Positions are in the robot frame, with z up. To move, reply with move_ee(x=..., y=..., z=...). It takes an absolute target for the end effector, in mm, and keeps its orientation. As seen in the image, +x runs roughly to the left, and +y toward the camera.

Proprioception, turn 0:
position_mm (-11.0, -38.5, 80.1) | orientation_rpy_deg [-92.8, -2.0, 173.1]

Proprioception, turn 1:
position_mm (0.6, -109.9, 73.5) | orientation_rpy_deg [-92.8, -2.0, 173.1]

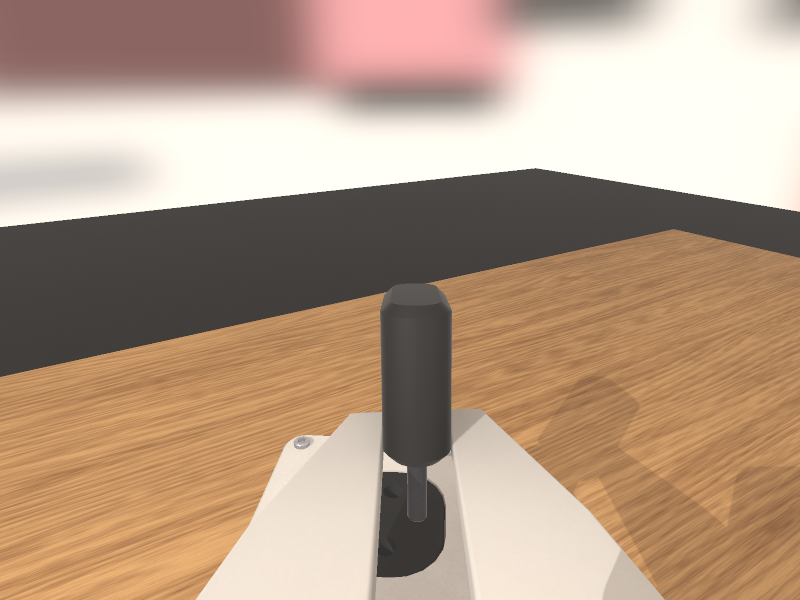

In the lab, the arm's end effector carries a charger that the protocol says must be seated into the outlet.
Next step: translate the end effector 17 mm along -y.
move_ee(x=0.6, y=-126.9, z=73.5)
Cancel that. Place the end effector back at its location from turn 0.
move_ee(x=-11.0, y=-38.5, z=80.1)
